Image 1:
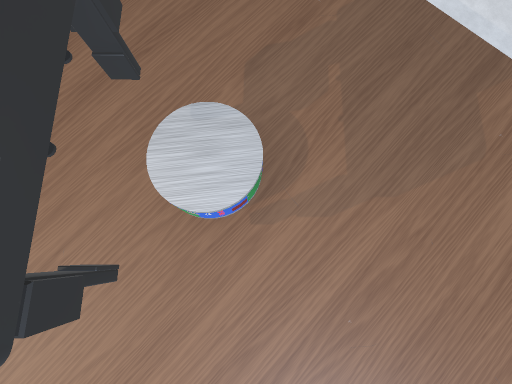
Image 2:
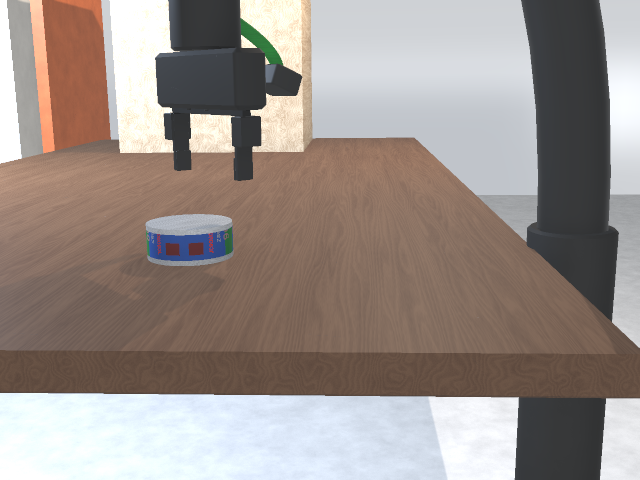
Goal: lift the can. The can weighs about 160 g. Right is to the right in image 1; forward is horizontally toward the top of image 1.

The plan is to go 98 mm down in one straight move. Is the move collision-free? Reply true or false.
false
